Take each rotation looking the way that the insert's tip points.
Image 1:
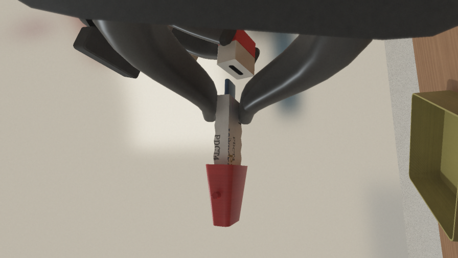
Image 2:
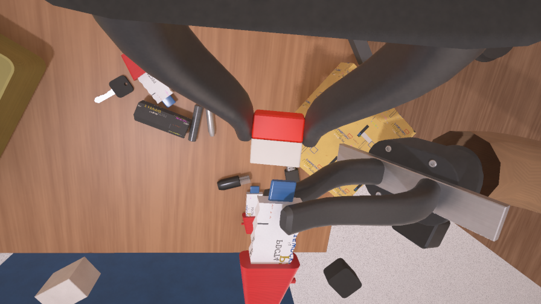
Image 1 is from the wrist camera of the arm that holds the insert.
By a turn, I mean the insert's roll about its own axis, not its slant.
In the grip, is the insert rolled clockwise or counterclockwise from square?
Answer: counterclockwise
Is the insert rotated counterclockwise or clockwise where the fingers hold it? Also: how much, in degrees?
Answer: 21° counterclockwise
